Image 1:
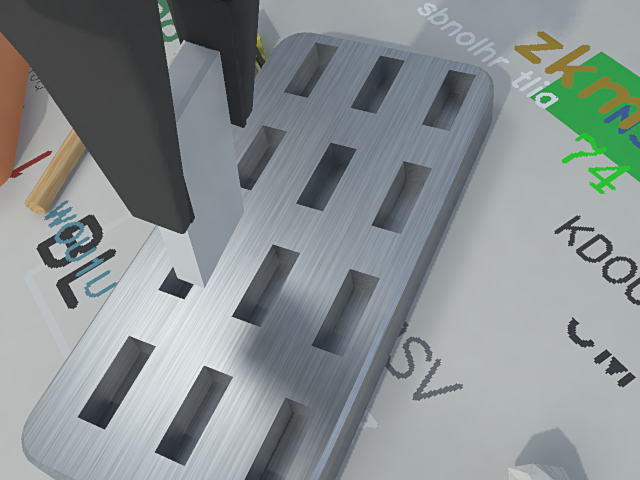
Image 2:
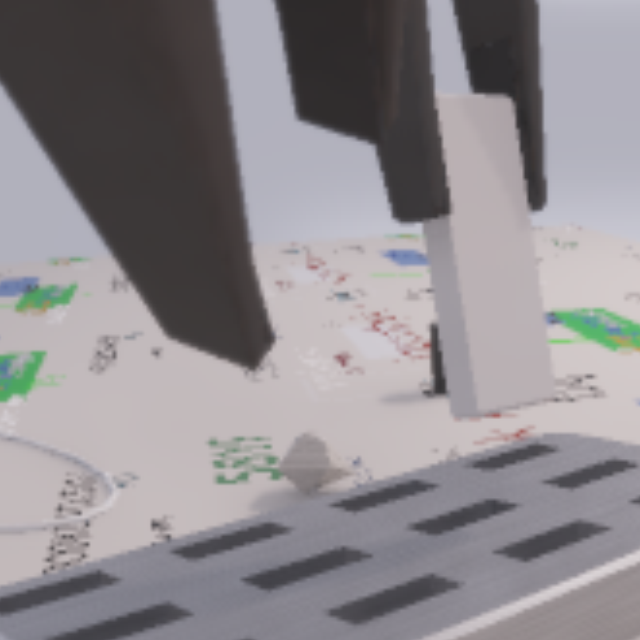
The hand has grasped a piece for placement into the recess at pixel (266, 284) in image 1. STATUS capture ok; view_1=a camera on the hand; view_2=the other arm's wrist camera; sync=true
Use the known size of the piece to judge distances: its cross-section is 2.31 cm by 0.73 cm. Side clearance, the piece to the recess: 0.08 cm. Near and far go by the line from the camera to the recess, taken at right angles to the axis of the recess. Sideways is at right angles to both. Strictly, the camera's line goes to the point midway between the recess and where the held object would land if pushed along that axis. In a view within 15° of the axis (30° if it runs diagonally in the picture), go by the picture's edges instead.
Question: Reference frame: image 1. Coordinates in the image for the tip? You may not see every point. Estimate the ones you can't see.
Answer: (212,245)
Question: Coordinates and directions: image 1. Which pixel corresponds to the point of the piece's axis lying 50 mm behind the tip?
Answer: (182,127)
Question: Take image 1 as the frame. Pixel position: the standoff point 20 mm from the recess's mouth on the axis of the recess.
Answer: (250,243)
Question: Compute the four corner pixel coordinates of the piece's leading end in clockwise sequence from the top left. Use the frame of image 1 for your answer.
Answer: (220,208), (239,215), (203,285), (183,277)
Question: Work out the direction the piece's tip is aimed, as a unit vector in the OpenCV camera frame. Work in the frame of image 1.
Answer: [-0.01, 0.46, 0.89]
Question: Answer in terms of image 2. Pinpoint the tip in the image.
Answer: (505,410)
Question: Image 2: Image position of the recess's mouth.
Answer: (464,516)
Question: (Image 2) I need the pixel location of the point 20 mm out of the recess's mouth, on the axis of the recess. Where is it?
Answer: (459,418)
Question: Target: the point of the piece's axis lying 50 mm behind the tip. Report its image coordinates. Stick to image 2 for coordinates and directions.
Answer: (467,155)
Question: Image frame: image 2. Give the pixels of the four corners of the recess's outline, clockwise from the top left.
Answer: (403,527), (491,498), (522,506), (434,536)
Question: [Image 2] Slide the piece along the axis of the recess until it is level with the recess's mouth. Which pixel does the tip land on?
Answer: (509,518)
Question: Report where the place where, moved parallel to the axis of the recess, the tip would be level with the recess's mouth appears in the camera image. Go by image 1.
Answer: (233,289)
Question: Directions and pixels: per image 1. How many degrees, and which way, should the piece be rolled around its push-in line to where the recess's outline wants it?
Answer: 2.9° clockwise.
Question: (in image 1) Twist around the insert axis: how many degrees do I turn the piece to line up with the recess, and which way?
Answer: 2.9°, clockwise
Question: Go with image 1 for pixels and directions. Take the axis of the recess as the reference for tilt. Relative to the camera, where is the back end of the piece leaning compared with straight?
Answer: Toward the camera
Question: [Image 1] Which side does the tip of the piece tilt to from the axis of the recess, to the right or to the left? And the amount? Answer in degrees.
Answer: Left, 5.8°
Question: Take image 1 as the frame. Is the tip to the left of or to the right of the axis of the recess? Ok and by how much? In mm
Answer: Left, 8.9 mm
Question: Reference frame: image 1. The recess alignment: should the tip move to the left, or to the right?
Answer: Right
